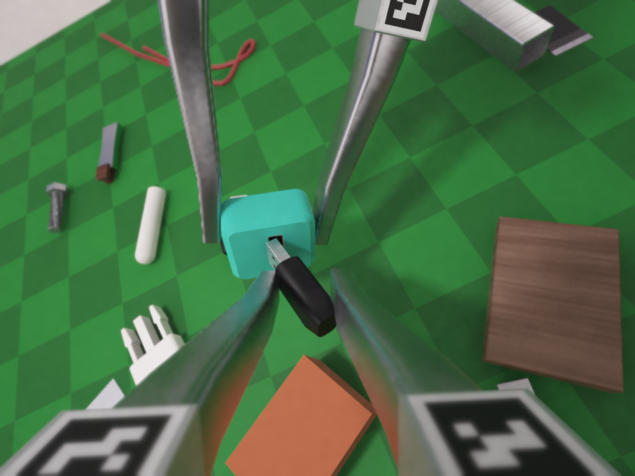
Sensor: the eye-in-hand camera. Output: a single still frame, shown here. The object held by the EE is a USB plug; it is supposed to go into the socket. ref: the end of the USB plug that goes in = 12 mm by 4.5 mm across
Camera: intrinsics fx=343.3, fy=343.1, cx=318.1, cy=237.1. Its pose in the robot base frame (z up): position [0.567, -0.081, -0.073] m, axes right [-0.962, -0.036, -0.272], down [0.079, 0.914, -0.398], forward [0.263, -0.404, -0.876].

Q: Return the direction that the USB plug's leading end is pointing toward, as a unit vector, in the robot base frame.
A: [0.62, -0.78, -0.09]

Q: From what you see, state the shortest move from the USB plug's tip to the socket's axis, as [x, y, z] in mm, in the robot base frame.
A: [-1.7, -0.4, -0.7]

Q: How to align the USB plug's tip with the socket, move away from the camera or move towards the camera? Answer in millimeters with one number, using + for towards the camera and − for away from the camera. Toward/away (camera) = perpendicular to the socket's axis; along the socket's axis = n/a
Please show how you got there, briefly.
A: Leading end at (272, 250), socket at (276, 247)
Gap along the axis ≈ 1.3 mm
Pushed straight in, it lands at (271, 247)
Its miss has a component of 0.3 px towards the camera
Scale that way ≈ 1.71 px/mm
Offset = 0.3 / 1.71 = 0.2 mm
So: -0.2

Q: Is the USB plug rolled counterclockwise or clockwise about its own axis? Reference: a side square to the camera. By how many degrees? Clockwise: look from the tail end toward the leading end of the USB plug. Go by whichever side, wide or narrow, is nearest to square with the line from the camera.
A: clockwise, 17 deg

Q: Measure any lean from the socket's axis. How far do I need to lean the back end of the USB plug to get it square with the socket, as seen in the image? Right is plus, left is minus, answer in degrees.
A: -20°

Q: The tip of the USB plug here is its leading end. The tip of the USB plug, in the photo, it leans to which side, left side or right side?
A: left

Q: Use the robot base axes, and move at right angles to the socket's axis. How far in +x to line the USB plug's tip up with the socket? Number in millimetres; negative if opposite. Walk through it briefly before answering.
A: Move right ≈ 1.9 mm, along [-0.92, -0.26, -0.30]
Move away from the camera ≈ 0.2 mm, along [0.22, 0.32, -0.92]
x: 1.9 × -0.92 + 0.2 × 0.22 = -1.7 mm
So: -1.7

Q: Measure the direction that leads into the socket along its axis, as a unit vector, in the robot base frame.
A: [0.34, -0.91, -0.23]

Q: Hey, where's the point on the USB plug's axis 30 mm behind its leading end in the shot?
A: (314, 307)

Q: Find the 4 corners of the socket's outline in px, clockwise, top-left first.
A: (268, 237), (281, 235), (284, 256), (271, 258)

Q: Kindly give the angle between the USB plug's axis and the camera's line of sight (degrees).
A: 53 deg

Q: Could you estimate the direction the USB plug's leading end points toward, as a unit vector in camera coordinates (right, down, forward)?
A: [-0.54, -0.62, 0.56]

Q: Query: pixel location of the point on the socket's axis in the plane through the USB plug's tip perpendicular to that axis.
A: (277, 249)

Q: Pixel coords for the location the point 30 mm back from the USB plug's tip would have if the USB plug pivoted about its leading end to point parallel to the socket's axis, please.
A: (285, 317)
